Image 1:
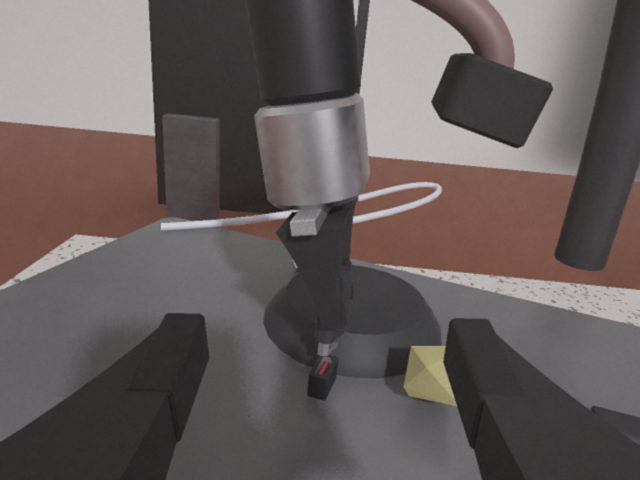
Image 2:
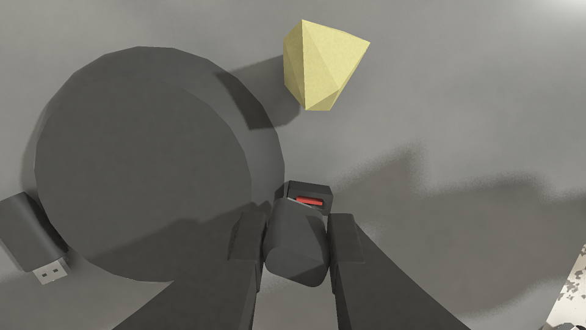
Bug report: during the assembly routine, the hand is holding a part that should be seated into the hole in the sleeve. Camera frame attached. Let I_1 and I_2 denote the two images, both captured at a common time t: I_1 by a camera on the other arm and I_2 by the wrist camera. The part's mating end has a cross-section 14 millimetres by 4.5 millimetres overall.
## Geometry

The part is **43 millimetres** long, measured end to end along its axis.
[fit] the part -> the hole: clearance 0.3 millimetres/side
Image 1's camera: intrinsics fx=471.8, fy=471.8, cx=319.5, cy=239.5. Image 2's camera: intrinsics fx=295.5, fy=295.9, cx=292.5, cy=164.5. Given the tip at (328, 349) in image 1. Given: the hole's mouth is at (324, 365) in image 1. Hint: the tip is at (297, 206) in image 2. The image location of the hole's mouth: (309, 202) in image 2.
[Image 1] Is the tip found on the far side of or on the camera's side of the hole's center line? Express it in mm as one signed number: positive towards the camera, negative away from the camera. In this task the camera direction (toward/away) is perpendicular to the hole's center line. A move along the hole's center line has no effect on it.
-5.3
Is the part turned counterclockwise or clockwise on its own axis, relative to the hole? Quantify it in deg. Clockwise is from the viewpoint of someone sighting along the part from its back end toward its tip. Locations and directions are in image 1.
clockwise, 13 degrees
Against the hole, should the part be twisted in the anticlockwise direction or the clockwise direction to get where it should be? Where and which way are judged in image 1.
anticlockwise
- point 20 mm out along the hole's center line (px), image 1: (327, 331)
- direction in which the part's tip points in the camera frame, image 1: [-0.09, 0.93, 0.36]
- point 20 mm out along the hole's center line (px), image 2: (312, 223)
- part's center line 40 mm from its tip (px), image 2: (296, 261)
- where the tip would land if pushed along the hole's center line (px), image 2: (296, 200)
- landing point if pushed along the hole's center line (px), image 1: (327, 359)
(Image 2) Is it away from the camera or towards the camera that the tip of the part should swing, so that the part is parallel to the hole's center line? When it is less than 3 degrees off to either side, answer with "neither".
neither
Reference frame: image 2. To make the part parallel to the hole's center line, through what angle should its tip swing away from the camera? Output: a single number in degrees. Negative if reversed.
0
